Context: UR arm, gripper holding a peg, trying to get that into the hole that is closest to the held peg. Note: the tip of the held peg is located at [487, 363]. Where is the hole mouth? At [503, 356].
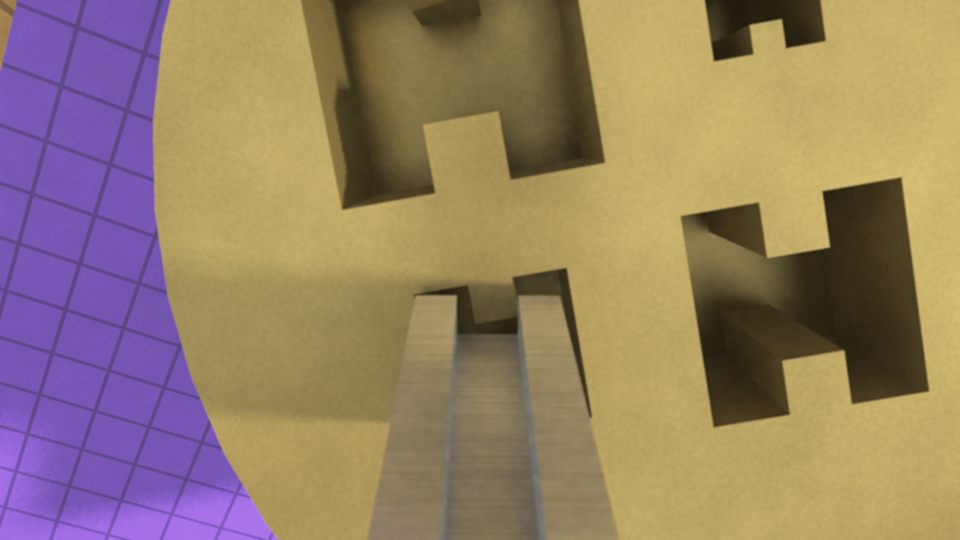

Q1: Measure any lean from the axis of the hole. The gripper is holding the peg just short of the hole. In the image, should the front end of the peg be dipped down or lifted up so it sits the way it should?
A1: down
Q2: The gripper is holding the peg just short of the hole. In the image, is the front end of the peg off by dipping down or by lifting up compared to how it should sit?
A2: up
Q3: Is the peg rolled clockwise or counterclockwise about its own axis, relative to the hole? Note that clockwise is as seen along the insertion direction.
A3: Clockwise
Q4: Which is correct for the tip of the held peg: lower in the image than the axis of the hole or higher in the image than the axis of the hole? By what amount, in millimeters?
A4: Lower, 0.6 mm
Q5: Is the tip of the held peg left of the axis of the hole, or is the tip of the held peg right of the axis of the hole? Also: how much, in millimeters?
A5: Left, 3.0 mm
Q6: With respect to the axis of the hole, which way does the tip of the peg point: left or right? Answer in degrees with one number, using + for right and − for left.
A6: -1.3
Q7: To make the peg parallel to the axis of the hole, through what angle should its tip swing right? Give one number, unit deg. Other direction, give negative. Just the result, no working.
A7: 1.3
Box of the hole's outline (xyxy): [416, 271, 589, 439]
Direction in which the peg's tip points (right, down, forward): [0.00, -0.28, 0.96]
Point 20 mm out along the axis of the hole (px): [503, 380]
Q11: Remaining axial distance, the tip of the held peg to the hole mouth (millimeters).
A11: Hard to tell when looking along the axis: roughly 0 to 12 mm. A look from the side would settle it.
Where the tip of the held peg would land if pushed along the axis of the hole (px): [487, 359]
